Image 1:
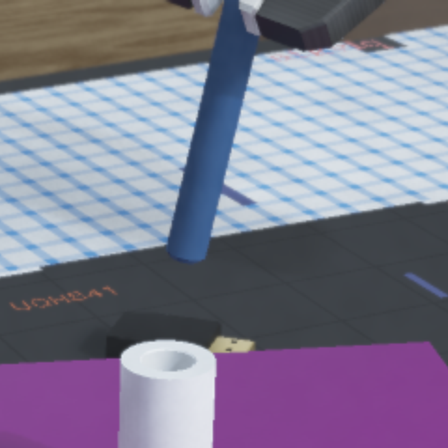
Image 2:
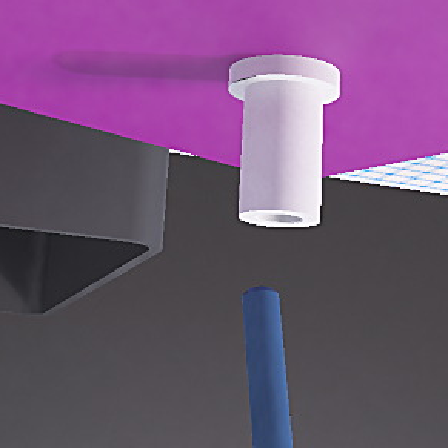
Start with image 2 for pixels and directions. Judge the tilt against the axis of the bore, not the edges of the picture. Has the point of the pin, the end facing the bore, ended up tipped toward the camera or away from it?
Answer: Away from it
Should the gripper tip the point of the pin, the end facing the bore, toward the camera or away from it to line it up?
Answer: Toward the camera
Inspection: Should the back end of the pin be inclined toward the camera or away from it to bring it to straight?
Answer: The back end should be inclined 8.7° away from the camera.
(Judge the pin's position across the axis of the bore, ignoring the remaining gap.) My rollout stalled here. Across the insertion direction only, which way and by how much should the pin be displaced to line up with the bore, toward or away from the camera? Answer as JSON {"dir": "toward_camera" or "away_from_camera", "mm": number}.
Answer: {"dir": "away_from_camera", "mm": 4.8}
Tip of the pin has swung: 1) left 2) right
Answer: 1
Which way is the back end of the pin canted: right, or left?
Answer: It's canted right.
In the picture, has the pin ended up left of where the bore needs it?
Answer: Yes
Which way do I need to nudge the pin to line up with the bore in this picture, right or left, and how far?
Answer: Right, 1.9 mm
